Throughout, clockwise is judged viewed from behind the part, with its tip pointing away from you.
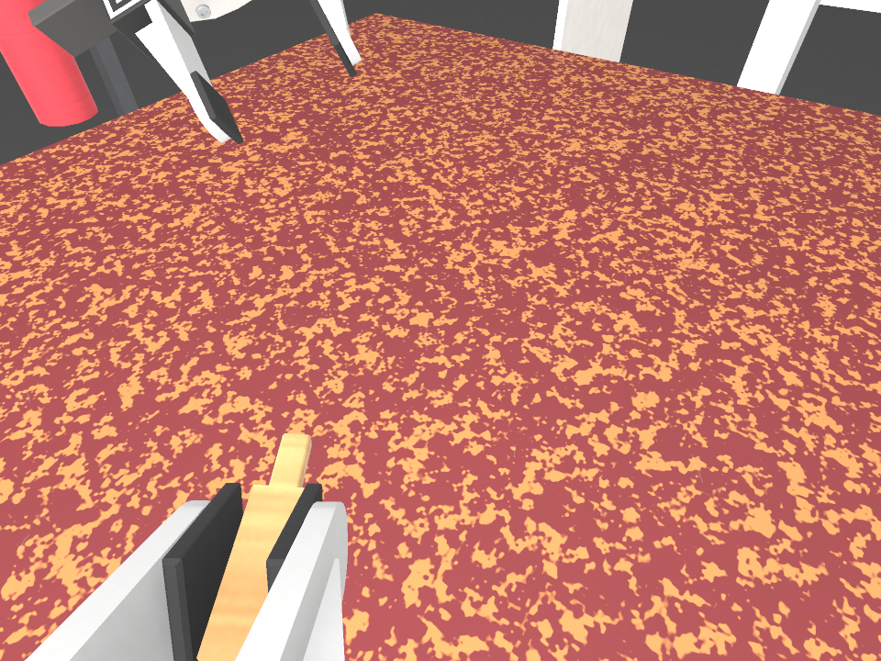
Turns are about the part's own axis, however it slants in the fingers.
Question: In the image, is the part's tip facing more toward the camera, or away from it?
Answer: away

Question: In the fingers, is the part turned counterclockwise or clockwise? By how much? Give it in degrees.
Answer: 6 deg clockwise

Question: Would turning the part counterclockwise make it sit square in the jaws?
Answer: yes
